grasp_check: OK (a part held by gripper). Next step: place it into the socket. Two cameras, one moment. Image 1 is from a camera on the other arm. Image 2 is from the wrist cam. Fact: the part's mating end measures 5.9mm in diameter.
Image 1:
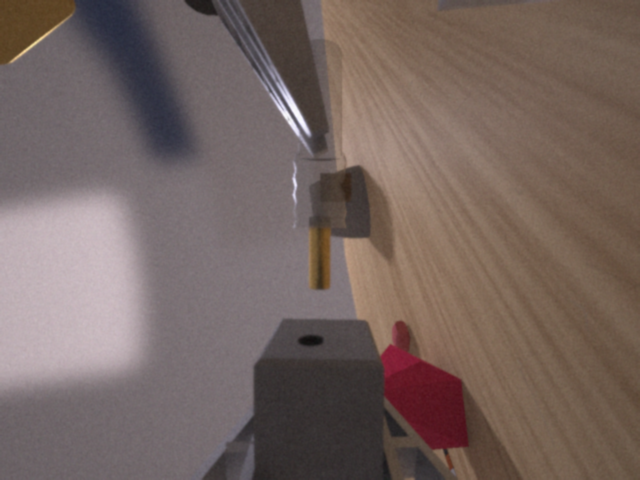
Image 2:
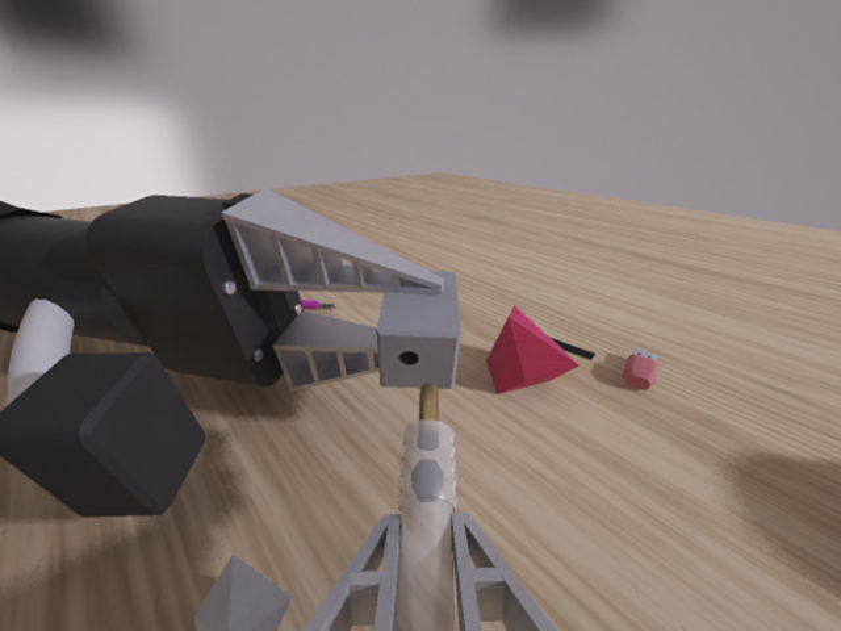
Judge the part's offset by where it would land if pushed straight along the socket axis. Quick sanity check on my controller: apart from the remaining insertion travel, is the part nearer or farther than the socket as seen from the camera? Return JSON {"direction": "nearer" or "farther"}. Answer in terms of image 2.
{"direction": "farther"}
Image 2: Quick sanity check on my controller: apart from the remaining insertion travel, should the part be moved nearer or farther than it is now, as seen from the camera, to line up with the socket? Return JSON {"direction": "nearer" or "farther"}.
{"direction": "nearer"}
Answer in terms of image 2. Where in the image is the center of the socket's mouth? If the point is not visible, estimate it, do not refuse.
(408, 358)
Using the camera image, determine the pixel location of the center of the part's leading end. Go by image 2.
(429, 389)
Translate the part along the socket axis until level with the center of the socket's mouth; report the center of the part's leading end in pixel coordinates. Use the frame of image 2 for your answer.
(429, 362)
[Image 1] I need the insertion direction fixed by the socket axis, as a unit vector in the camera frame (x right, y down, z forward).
[-0.01, 1.00, 0.04]
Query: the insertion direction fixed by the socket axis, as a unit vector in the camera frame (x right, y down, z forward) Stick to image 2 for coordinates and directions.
[0.01, -0.61, 0.79]
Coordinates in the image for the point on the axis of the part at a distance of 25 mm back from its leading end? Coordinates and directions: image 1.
(320, 195)
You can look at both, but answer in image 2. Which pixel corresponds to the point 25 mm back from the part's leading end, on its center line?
(427, 465)
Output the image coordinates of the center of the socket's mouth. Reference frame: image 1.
(311, 340)
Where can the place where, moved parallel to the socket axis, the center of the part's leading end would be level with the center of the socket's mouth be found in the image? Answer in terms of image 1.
(319, 329)
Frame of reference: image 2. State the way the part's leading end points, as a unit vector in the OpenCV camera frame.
[0.01, -0.61, 0.79]
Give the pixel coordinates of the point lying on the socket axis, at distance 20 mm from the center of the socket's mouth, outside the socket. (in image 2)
(404, 407)
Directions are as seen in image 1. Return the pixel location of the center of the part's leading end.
(319, 287)
